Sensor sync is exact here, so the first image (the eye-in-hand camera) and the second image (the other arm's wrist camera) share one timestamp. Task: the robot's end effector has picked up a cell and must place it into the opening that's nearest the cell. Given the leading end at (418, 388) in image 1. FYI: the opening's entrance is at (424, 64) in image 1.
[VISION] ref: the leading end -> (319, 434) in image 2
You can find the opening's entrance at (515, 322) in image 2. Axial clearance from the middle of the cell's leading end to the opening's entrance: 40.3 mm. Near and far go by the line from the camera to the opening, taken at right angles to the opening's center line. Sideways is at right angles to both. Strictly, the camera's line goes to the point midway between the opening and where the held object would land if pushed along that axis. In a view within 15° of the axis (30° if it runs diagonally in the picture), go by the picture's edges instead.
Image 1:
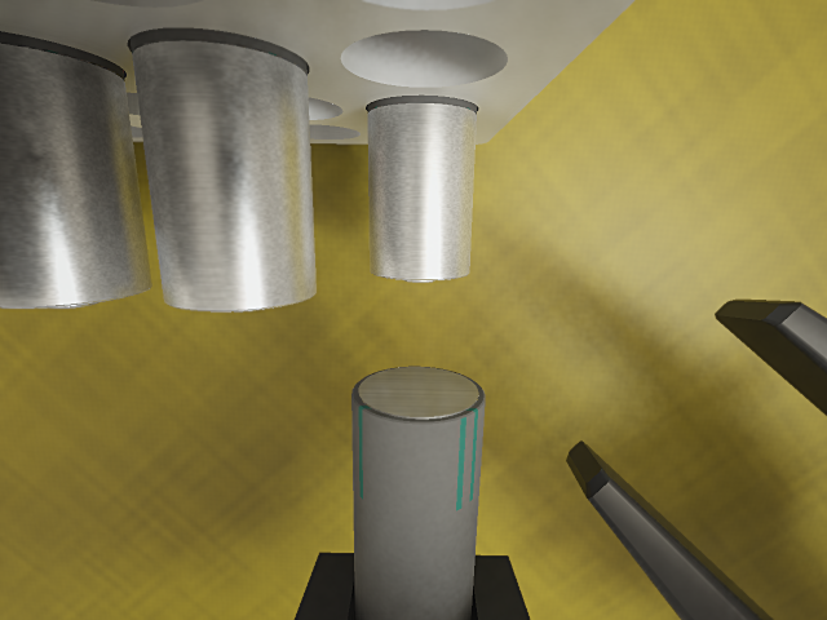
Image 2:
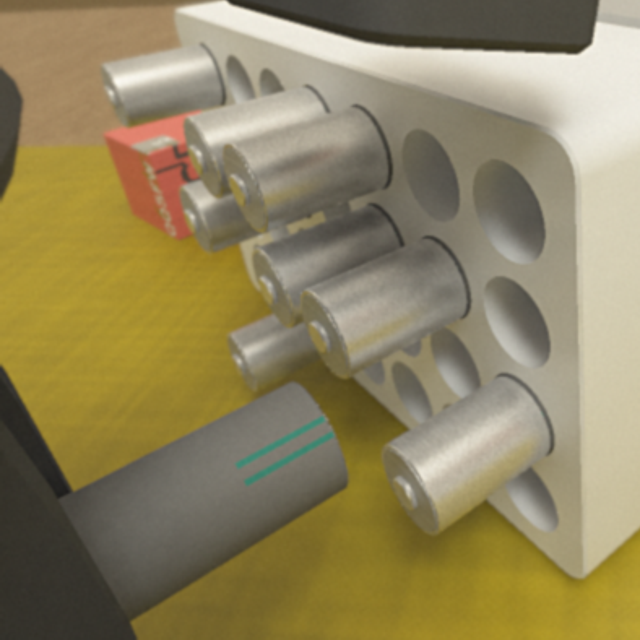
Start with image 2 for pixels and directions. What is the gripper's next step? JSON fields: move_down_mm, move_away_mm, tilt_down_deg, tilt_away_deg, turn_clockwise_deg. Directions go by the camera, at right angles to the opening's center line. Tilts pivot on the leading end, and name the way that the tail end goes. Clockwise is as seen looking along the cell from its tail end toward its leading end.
{"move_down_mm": -0.1, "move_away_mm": -0.1, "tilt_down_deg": 0, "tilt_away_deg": 0, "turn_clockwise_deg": 0}
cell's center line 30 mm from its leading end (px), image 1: (414, 568)
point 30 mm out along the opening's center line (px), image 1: (419, 316)
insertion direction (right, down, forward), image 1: [0.01, -0.97, -0.23]
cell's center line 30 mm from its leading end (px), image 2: (110, 551)
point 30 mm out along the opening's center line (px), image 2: (376, 401)
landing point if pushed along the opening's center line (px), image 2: (515, 323)
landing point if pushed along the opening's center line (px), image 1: (423, 64)
